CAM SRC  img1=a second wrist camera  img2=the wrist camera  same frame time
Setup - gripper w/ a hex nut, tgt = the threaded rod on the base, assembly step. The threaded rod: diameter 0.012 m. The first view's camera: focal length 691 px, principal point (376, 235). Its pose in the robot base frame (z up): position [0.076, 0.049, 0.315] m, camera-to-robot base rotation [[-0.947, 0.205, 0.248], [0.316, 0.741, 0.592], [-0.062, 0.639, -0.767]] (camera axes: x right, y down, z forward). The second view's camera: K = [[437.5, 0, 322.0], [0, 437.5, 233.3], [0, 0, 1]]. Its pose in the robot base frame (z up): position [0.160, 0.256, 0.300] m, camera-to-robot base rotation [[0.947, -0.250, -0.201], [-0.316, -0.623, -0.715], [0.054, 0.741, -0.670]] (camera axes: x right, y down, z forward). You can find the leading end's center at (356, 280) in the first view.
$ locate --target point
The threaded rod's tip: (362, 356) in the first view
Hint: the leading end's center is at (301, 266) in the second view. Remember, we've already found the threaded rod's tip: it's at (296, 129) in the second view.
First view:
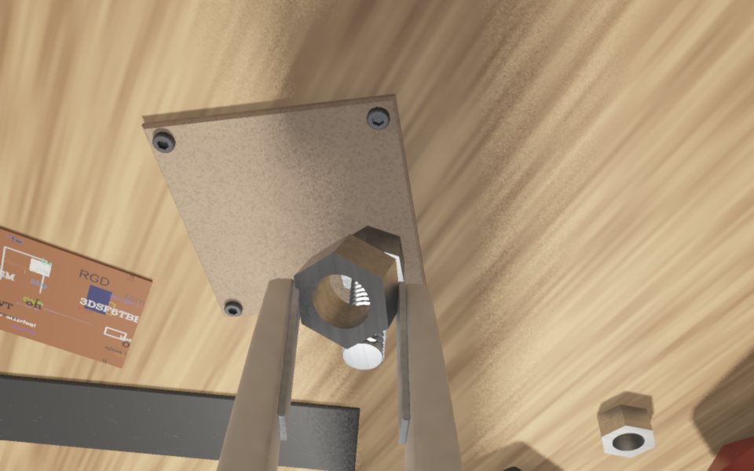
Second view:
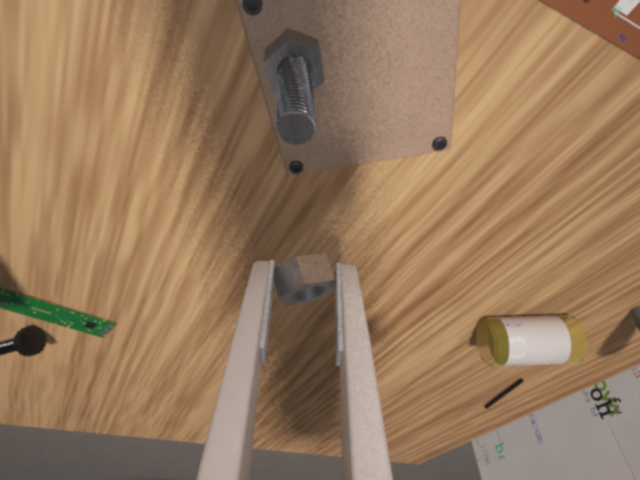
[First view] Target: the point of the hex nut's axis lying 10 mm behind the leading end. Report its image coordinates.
(340, 301)
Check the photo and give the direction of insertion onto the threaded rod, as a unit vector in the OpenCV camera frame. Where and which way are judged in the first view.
[0.06, -0.64, 0.77]
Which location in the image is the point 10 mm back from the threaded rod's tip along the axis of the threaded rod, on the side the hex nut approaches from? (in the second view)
(296, 150)
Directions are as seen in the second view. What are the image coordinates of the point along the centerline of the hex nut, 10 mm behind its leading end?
(308, 293)
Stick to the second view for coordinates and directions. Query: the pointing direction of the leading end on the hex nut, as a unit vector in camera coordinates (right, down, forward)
[-0.28, -0.87, 0.41]
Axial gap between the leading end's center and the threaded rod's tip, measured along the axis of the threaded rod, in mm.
16.4 mm
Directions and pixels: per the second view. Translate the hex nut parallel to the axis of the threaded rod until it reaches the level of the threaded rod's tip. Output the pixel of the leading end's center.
(300, 231)
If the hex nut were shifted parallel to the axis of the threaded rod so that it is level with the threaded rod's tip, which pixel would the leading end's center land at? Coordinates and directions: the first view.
(362, 232)
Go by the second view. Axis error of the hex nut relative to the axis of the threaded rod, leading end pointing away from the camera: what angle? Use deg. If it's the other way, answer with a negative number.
-16.5
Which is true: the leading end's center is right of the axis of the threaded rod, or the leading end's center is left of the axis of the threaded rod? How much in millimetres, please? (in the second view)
0.5 mm right
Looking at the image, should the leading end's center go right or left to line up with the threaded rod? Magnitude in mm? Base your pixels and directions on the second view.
0.5 mm left
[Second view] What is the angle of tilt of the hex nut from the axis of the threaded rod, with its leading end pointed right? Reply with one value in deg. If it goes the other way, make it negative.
-13.7
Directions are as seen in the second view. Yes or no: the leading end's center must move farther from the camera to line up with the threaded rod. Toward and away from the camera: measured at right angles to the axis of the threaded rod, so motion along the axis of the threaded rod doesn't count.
No
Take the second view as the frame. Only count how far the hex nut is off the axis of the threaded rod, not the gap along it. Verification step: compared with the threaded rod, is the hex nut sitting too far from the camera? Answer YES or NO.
YES
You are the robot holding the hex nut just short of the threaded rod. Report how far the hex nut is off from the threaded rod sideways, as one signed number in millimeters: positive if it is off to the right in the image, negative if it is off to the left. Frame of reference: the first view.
-3.5 mm
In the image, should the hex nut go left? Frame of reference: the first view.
No
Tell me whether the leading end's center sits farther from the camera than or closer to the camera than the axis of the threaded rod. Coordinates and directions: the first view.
Closer
